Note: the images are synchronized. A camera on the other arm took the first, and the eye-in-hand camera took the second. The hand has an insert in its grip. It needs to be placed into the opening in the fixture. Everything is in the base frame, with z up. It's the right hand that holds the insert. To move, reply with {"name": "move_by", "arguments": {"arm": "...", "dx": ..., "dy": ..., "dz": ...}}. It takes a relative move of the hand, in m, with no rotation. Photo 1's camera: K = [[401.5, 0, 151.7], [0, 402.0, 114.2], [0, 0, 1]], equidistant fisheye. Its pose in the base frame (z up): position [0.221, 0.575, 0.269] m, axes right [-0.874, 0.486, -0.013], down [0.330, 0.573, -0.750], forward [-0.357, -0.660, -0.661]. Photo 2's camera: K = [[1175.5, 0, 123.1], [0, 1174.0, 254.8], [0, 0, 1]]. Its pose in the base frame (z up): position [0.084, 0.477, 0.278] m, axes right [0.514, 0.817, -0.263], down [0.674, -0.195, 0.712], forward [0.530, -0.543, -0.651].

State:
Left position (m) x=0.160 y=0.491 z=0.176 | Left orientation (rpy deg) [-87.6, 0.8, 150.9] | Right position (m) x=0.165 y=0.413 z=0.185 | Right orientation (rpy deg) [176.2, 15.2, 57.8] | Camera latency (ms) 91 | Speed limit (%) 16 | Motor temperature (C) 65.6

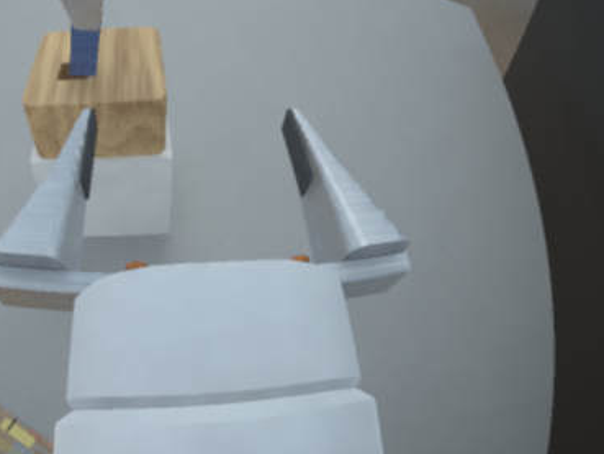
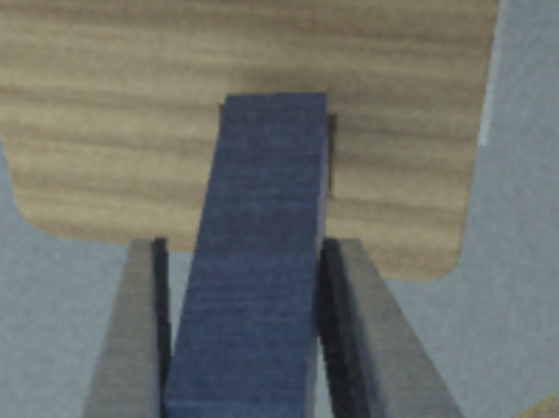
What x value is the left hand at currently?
0.160
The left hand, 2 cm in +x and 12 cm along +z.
{"name": "move_by", "arguments": {"arm": "left", "dx": 0.020, "dy": 0.000, "dz": 0.120}}
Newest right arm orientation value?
[176.2, 15.2, 57.8]
